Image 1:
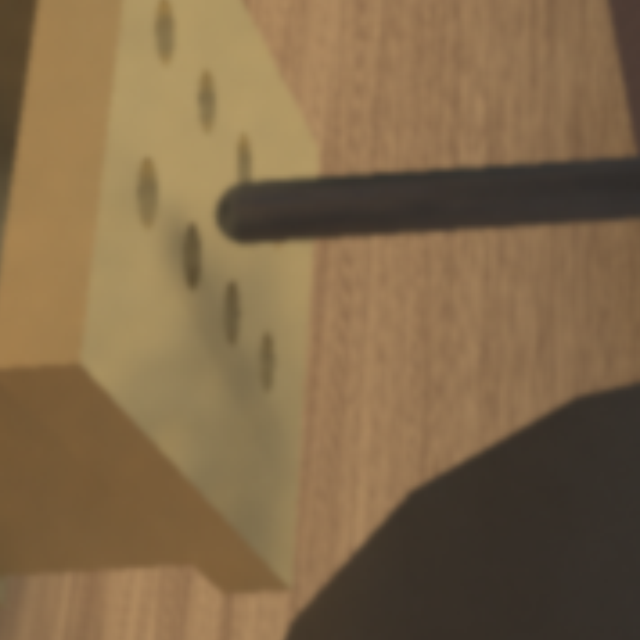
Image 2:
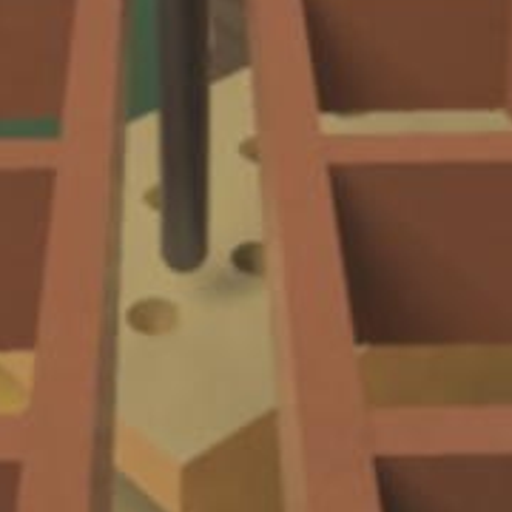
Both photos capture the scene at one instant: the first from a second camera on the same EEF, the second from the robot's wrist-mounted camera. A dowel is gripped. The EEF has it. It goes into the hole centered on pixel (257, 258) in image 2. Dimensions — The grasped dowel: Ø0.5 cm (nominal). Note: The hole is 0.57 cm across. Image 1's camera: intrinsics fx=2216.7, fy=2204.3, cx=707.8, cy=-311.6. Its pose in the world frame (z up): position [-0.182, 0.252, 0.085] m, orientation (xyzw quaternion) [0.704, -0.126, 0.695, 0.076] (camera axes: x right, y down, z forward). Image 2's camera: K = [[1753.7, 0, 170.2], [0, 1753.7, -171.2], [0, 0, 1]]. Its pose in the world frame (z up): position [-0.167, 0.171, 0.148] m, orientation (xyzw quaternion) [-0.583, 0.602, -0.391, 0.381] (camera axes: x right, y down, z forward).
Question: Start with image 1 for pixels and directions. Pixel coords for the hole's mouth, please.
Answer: (192, 256)
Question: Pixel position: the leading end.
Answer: (215, 214)
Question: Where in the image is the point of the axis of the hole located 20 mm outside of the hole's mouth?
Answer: (431, 241)
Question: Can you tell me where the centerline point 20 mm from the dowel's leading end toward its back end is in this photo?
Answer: (468, 198)
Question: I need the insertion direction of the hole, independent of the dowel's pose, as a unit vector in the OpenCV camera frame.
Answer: [-1.00, 0.07, 0.02]
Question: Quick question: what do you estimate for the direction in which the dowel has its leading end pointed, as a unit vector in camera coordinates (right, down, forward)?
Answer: [-1.00, 0.07, 0.02]
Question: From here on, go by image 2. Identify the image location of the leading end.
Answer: (184, 268)
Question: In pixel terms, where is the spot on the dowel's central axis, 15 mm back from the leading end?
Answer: (184, 139)
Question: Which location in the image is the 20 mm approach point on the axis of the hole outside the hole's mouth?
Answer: (261, 93)
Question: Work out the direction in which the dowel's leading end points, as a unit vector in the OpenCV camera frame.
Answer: [0.00, 0.91, 0.40]
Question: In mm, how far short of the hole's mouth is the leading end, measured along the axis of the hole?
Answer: 4.6 mm
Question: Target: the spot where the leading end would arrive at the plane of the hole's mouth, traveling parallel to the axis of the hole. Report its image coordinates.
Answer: (184, 305)
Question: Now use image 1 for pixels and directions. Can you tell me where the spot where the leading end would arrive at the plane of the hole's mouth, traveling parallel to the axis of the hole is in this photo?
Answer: (157, 218)
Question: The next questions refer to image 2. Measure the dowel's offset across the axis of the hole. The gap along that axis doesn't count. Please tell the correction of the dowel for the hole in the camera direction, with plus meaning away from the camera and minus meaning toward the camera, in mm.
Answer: +7.8 mm
